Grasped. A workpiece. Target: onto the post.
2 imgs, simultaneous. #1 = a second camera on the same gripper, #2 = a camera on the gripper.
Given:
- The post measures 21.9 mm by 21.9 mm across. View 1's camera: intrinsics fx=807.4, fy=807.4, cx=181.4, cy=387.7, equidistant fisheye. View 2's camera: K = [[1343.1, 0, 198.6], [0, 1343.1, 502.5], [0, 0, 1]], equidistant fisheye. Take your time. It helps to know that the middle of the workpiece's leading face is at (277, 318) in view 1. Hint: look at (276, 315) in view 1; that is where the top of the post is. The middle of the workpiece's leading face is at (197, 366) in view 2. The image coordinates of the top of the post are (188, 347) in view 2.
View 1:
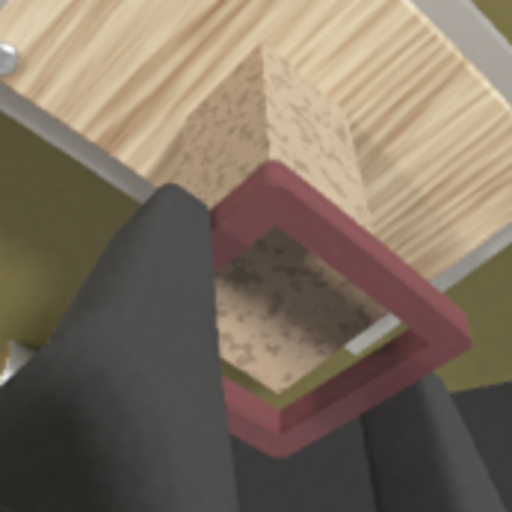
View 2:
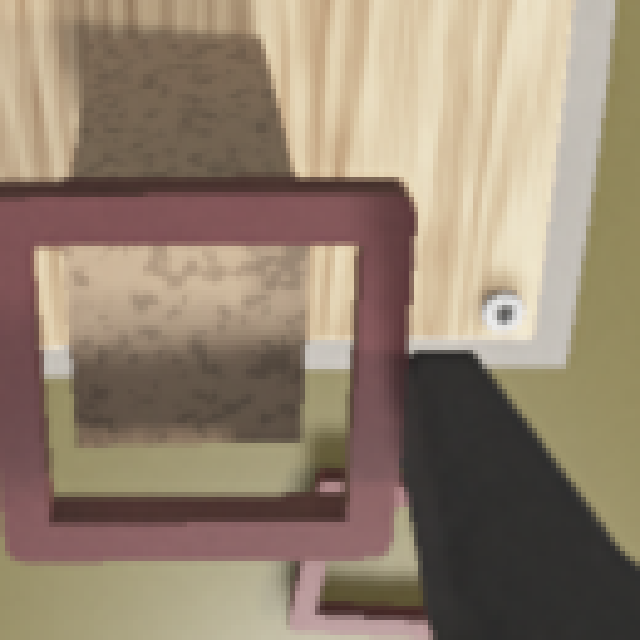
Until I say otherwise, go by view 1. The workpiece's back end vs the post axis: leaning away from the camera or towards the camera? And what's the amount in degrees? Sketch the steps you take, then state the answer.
Leading end at (277, 318)
10 mm back along its center line: (277, 375)
If it were straight, that would be at (280, 371)
The difference has a component of 3.7 px away from the camera
At about 5.63 px/mm, that's 3.7 / 5.63 = 0.7 mm
Its back end leans asin(0.7 / 10) = 4° that way, so its leading end points towards the camera
Answer: 4° away

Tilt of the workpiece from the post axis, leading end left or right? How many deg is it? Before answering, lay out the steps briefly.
Leading end at (277, 318)
10 mm back along its center line: (277, 375)
If it were straight, that would be at (280, 371)
The difference has a component of 2.5 px left
At about 8.04 px/mm, that's 2.5 / 8.04 = 0.3 mm
Its back end leans asin(0.3 / 10) = 2° that way, so its leading end points right
Answer: 2° right

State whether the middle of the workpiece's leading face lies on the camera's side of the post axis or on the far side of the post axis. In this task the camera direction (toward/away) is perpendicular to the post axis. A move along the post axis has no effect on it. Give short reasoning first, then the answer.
View 1: leading end at (277, 318), post at (276, 315)
View 2: leading end at (197, 366), post at (188, 347)
Let g be the gap along the axis, d the offset away from view 1's camera, and s the offset to the right in view 1
s ≈ 0.1 mm
In view 1 it looks 0.3 mm out along the axis: 0.66 g + 0.75 d = 0.3
In view 2 it looks 1.7 mm out along the axis: 0.51 g - 0.61 d + 0.6 s = 1.7
Solving: g = 1.8 mm, d = -1.2 mm
Answer: Camera's side
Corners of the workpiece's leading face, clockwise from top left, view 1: (84, 321), (273, 153), (471, 317), (279, 435)
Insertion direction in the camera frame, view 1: [0.05, -0.73, 0.68]
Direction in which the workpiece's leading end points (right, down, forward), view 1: [0.08, -0.77, 0.63]
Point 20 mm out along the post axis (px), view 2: (194, 476)
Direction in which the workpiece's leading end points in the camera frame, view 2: [-0.01, -0.55, 0.83]
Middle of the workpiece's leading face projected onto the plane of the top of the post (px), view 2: (196, 355)
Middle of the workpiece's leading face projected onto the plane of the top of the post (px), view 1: (277, 309)
